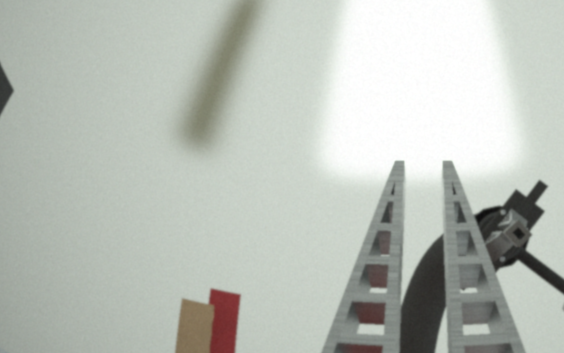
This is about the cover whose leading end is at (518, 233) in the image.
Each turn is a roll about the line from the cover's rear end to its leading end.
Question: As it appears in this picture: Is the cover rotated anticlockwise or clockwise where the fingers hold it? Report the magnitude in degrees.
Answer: Clockwise, 9°
